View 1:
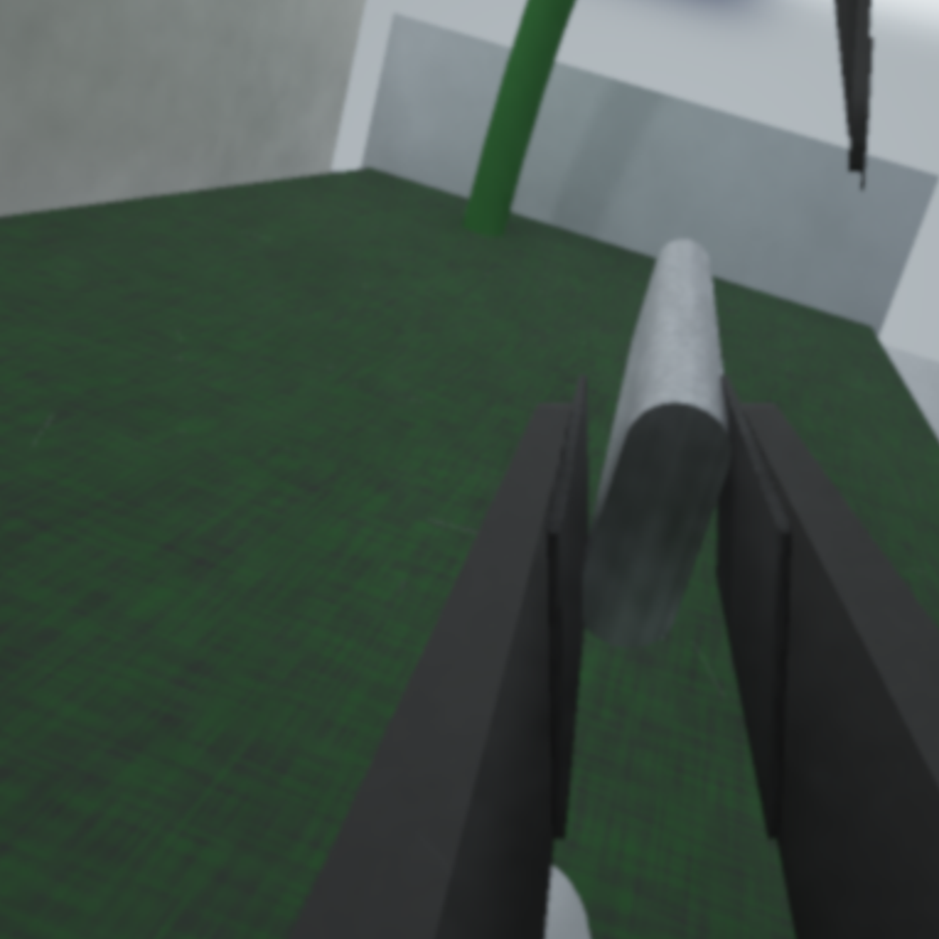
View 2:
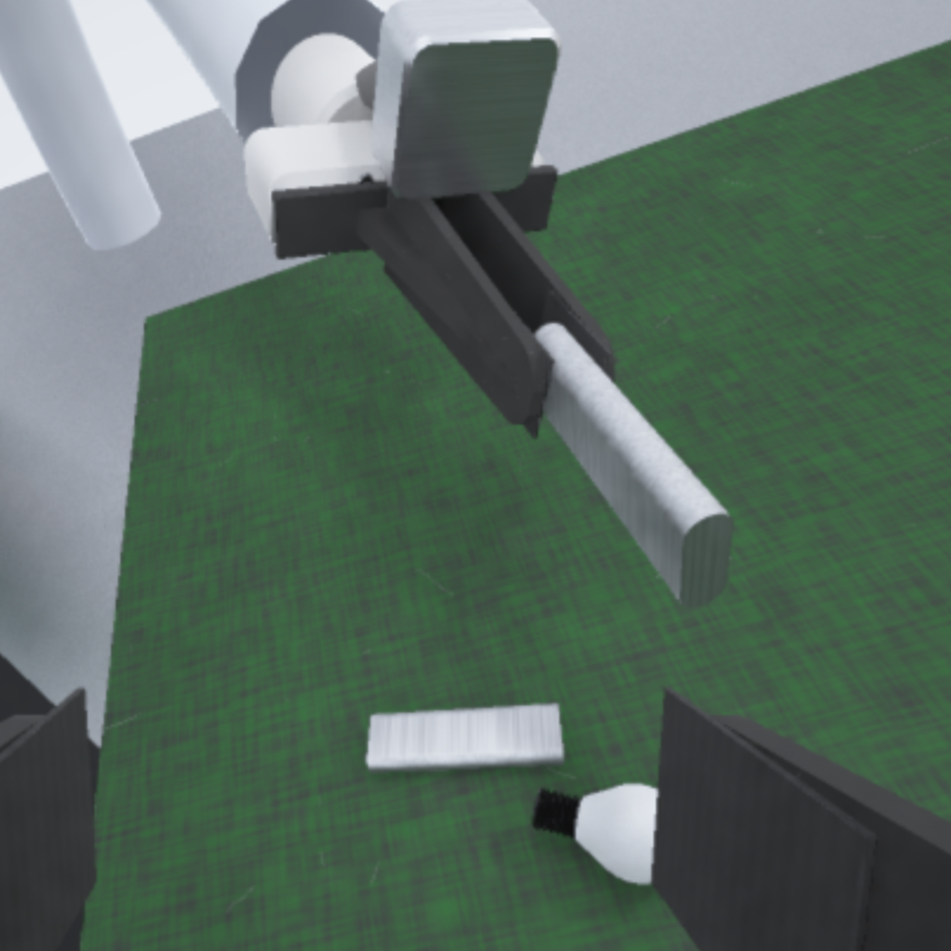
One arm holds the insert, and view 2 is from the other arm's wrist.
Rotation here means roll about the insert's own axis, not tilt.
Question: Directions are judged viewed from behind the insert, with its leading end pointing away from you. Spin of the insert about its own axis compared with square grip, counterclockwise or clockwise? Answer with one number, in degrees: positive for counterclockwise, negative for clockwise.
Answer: -16
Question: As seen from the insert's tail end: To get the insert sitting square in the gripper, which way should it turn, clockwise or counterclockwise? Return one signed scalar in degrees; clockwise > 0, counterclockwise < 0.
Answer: -16
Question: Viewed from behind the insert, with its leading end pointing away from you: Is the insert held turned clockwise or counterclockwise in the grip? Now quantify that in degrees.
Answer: 16 deg clockwise
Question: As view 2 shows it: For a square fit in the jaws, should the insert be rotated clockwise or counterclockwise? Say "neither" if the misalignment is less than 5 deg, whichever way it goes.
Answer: clockwise
